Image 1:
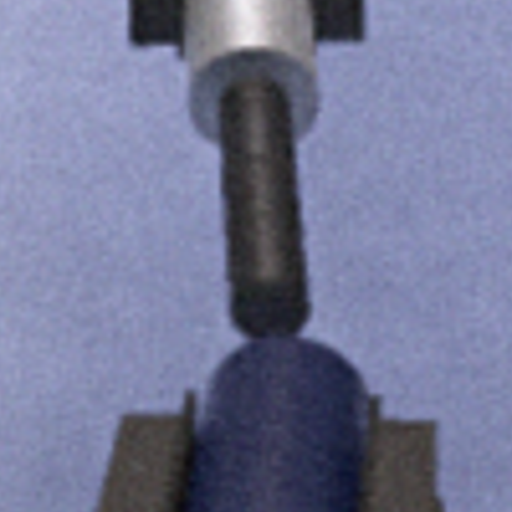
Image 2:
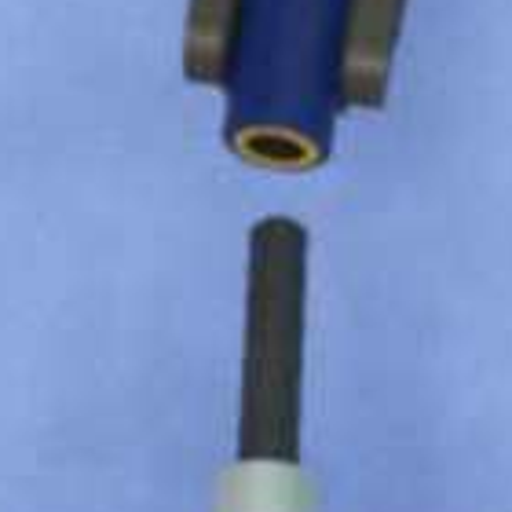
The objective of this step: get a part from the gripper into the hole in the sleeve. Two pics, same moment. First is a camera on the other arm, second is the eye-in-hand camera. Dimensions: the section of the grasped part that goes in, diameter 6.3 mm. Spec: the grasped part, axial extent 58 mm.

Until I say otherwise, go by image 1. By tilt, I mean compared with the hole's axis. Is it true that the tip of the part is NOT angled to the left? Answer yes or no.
yes
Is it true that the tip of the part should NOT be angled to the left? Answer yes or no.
no
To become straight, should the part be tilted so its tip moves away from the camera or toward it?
It should be tilted so its tip moves toward the camera.
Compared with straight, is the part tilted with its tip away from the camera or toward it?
It's tilted with its tip away from the camera.
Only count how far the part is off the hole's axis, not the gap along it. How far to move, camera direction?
1.3 mm away from the camera.
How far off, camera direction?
1.3 mm too close to the camera.
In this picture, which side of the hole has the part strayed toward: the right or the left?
It has strayed toward the left.
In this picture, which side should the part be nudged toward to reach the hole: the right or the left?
It should be nudged toward the right.
